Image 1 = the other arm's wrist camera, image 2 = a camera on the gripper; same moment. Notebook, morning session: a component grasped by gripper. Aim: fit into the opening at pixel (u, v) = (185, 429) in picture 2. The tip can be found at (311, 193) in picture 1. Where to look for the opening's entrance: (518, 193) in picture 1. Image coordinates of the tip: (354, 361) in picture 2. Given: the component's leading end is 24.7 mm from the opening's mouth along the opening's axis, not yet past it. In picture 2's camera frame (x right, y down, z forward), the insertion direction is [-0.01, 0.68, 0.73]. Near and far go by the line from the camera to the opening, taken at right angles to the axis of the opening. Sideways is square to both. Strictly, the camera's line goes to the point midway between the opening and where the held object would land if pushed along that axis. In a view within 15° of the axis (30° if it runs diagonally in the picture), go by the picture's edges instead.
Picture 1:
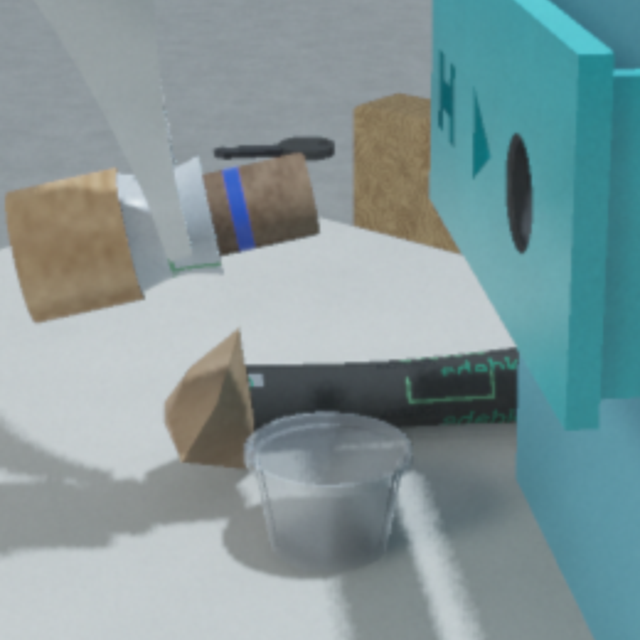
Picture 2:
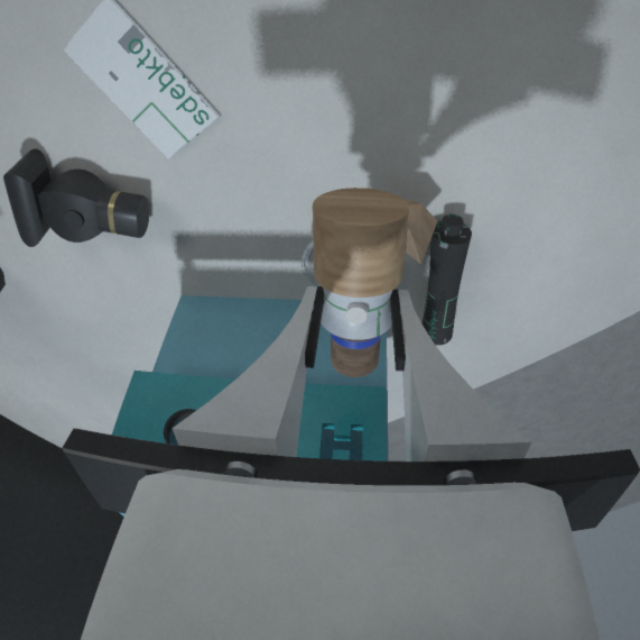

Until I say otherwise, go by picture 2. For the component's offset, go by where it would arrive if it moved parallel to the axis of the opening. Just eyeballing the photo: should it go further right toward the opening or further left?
It should go further left.
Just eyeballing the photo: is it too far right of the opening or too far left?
It's too far right.
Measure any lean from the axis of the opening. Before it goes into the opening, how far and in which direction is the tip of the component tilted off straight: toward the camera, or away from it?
10° toward the camera
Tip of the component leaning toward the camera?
Yes
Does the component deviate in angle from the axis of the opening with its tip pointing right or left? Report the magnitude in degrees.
4° left
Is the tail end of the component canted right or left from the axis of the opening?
right
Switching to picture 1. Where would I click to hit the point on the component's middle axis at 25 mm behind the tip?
(181, 222)
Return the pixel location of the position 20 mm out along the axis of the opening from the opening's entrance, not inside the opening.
(387, 198)
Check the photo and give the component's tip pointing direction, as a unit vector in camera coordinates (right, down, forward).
[0.98, -0.22, 0.02]
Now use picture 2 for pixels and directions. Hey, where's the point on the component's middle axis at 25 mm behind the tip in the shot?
(357, 300)
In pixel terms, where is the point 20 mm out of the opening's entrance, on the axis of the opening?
(168, 402)
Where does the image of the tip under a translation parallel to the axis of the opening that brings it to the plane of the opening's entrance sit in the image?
(353, 398)
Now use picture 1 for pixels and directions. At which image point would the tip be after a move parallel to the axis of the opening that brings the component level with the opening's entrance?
(441, 188)
